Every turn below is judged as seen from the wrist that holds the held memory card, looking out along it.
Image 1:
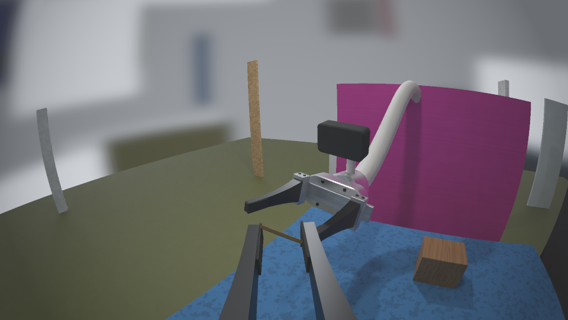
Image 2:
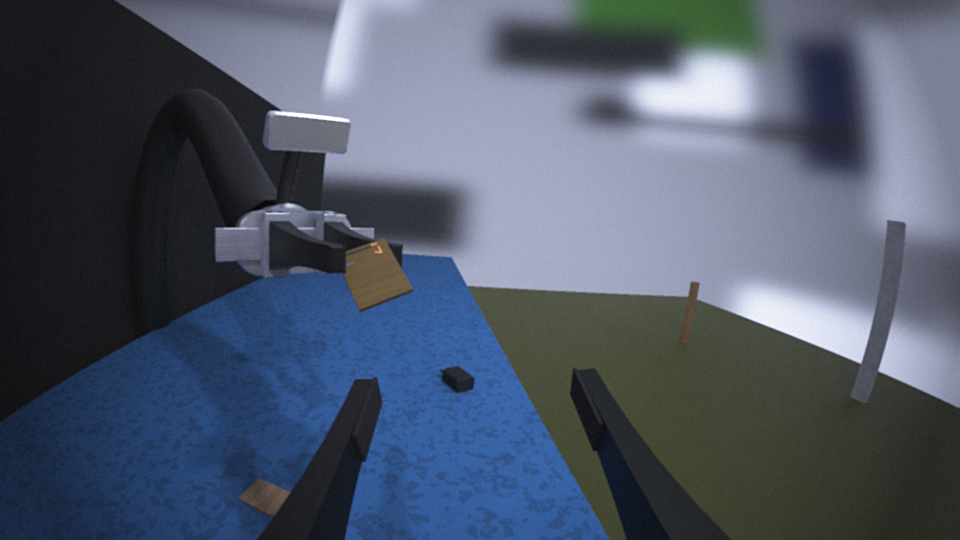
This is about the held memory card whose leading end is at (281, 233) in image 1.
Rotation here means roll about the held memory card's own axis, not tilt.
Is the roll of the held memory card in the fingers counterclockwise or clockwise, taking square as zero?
Clockwise
